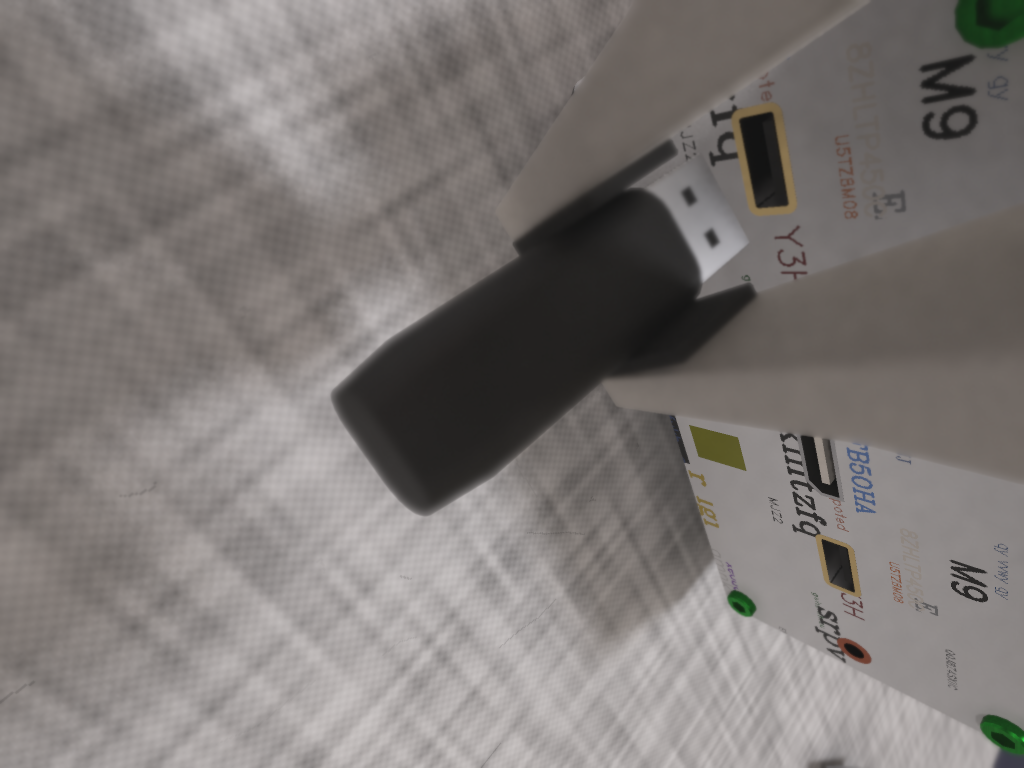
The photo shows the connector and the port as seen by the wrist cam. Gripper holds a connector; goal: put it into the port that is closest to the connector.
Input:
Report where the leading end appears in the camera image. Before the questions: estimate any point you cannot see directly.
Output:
(711, 205)

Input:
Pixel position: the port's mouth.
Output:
(764, 162)

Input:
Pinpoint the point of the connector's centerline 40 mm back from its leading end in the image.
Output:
(467, 388)

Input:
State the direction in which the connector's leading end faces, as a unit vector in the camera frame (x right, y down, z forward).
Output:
[0.69, -0.54, 0.49]

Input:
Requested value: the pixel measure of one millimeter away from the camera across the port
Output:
7.3

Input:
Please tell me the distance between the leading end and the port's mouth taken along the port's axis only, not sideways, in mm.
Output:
13.1 mm

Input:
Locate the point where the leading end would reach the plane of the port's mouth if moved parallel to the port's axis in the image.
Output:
(769, 162)

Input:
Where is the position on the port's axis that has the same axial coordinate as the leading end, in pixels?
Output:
(706, 205)

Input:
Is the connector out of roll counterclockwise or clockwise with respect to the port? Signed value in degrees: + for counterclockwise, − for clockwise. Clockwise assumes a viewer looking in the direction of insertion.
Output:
19

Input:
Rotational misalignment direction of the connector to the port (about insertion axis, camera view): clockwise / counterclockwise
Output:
counterclockwise

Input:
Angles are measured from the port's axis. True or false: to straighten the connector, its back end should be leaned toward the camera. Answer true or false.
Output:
false

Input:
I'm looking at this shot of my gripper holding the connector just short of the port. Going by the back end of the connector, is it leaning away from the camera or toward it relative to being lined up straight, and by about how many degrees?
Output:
Toward the camera, 3°

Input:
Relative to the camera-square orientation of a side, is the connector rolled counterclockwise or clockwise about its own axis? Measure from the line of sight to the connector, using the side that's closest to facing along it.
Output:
Clockwise

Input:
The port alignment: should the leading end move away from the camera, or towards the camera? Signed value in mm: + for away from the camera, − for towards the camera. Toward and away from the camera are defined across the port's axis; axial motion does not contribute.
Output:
0.6

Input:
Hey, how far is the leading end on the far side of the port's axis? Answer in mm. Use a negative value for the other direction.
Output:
-0.6
